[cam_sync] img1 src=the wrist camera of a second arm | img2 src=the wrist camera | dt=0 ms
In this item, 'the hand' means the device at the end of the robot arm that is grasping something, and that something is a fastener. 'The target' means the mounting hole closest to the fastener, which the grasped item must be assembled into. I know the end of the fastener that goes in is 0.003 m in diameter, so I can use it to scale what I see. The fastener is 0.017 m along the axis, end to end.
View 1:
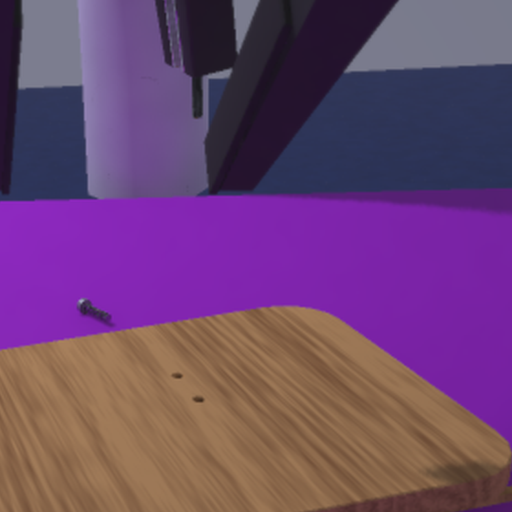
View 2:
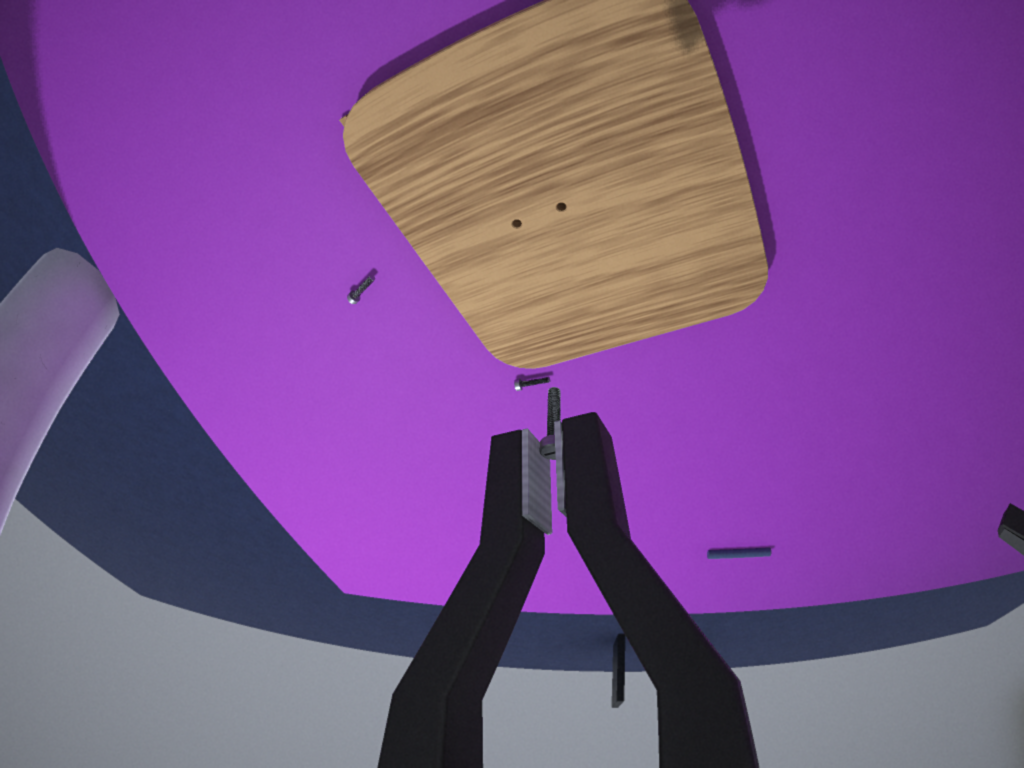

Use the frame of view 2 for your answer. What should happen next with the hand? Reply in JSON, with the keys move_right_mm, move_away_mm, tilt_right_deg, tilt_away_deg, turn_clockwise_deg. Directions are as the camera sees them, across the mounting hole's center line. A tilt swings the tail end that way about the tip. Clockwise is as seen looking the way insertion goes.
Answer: {"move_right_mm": -0.1, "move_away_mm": -0.1, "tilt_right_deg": -2, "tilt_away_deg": 0, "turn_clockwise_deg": 0}
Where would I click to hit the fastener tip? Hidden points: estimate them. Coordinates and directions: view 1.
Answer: (197, 117)
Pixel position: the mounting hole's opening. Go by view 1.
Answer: (199, 399)
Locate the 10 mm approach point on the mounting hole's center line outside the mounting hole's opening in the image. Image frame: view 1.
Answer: (198, 368)
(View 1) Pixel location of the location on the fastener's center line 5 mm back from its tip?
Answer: (197, 98)
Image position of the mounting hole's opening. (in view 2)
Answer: (561, 207)
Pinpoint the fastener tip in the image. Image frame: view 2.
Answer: (554, 390)
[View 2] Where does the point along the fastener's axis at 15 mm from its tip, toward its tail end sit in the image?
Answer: (553, 445)
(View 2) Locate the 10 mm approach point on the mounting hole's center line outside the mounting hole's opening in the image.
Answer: (561, 221)
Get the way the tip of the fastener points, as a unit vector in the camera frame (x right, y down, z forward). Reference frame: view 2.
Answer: [0.06, -0.74, 0.67]
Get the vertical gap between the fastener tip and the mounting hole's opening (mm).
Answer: 83.9 mm
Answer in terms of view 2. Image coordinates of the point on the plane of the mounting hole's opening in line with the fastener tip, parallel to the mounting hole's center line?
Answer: (561, 207)
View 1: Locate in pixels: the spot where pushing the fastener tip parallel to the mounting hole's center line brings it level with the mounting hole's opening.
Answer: (198, 399)
